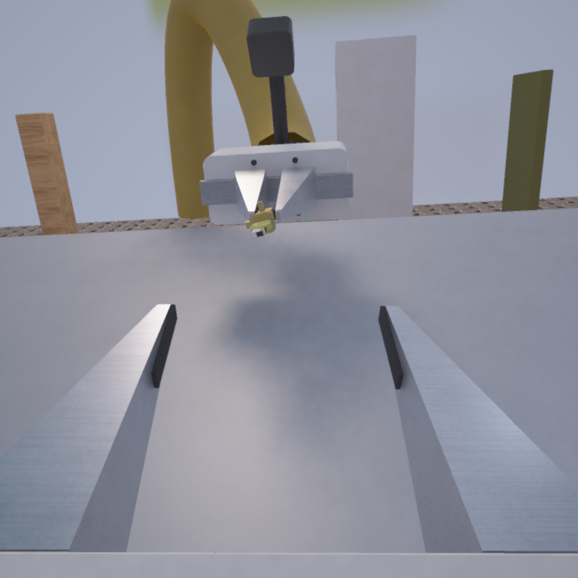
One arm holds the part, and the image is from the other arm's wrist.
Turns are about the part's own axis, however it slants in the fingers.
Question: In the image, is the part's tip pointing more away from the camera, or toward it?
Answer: toward
